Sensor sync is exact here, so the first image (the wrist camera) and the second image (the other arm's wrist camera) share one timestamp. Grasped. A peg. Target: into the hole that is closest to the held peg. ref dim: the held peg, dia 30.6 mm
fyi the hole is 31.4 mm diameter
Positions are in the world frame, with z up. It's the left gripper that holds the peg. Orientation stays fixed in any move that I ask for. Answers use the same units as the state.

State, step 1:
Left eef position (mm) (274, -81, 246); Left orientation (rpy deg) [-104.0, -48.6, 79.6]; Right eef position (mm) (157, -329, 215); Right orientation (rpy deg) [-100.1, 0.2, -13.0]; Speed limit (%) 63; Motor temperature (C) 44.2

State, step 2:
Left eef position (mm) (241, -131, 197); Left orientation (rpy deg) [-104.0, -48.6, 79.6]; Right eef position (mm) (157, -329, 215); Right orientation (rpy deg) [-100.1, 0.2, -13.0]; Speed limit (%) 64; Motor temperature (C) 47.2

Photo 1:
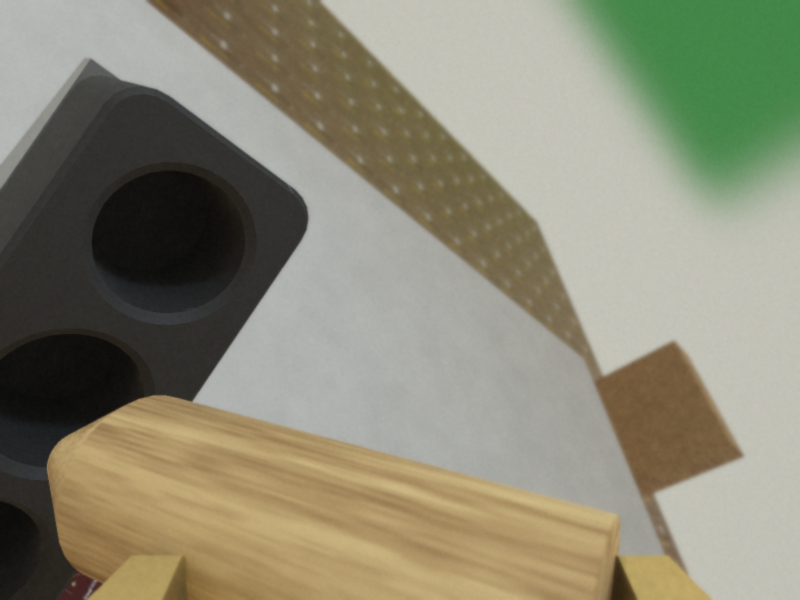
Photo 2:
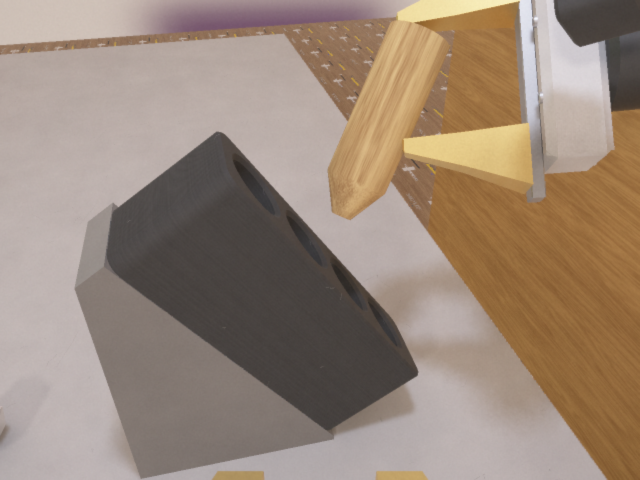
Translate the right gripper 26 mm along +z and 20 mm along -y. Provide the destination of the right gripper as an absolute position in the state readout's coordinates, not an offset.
(157, -349, 241)
